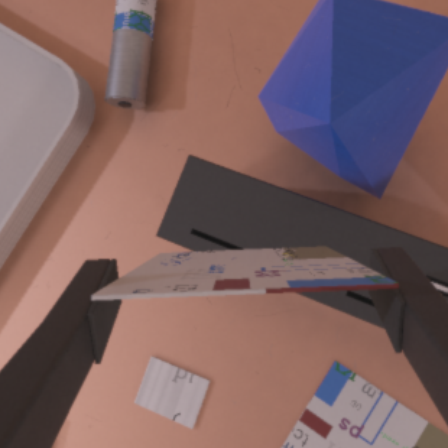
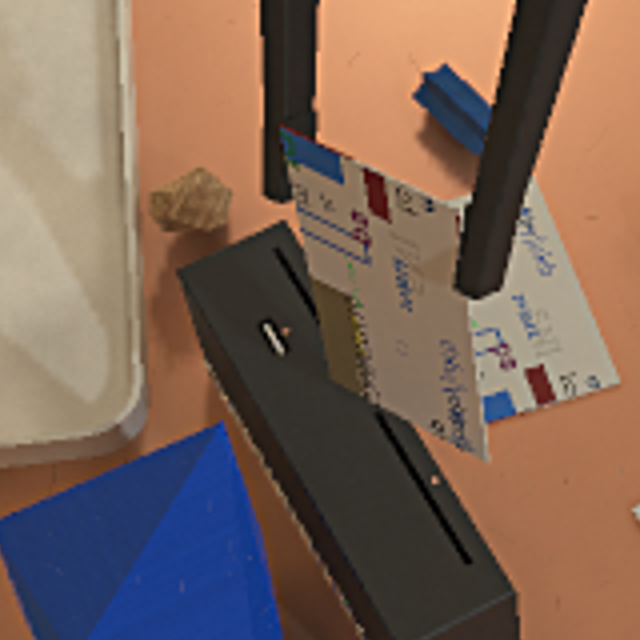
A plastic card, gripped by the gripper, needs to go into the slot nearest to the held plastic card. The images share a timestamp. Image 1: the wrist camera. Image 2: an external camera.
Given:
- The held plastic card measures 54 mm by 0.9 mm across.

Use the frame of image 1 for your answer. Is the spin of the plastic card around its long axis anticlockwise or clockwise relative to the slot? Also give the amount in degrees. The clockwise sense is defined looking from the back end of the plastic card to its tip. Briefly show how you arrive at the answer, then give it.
Across its tip, its midline runs from [164, 254] to [321, 247]
Matched to the slot, that would run from [169, 222] to [316, 279]
So it's rolled about 24° anticlockwise
So: anticlockwise, 24°
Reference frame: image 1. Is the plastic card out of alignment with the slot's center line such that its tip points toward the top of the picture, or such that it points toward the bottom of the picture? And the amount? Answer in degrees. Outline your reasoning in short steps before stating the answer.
Tip at [243, 251]
50 mm back along its center line: [243, 268]
If it were straight, that would be at [205, 234]
The difference has a component of 34.0 px toward the bottom of the picture
At about 4.17 px/mm, that's 34.0 / 4.17 = 8.2 mm
Its back end leans asin(8.2 / 50) = 9° that way, so its tip points toward the top of the picture
So: up, 9°
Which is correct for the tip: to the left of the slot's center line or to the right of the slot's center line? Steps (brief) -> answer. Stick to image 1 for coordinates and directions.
Tip at [243, 251], slot at [255, 256]
Gap along the axis ≈ 34.9 mm
Pushed straight in, it lands at [259, 258]
Its miss has a component of 4.5 px to the right
Scale that way ≈ 2.56 px/mm
Offset = 4.5 / 2.56 = 1.8 mm
So: right
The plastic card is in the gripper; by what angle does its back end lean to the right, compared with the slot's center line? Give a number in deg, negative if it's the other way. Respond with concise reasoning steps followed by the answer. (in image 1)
Tip at [243, 251]
50 mm back along its center line: [243, 268]
If it were straight, that would be at [205, 234]
The difference has a component of 37.2 px to the right
At about 4.07 px/mm, that's 37.2 / 4.07 = 9.1 mm
Its back end leans asin(9.1 / 50) = 10° that way, so its tip points to the left
So: 10
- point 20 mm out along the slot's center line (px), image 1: [245, 252]
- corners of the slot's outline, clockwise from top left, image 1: [192, 228], [323, 280], [321, 285], [190, 233]
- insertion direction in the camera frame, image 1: [0.20, 0.16, 0.97]
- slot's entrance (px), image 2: [422, 487]
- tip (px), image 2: [408, 420]
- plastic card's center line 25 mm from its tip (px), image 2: [397, 352]
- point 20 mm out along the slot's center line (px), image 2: [416, 452]
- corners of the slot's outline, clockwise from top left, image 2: [373, 414], [380, 410], [473, 562], [465, 566]
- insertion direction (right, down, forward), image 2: [0.00, 0.45, 0.89]
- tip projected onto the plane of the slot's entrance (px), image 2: [419, 481]
